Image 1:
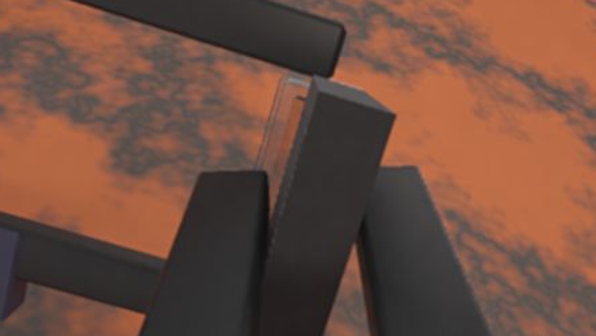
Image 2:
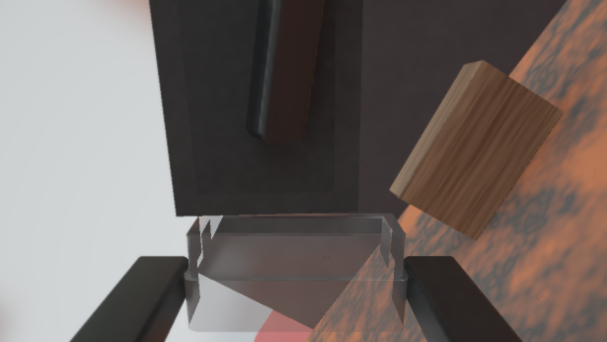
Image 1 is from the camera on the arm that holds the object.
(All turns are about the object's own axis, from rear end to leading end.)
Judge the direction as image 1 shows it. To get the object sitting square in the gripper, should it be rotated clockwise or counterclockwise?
counterclockwise
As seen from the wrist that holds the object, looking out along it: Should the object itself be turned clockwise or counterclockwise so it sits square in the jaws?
counterclockwise
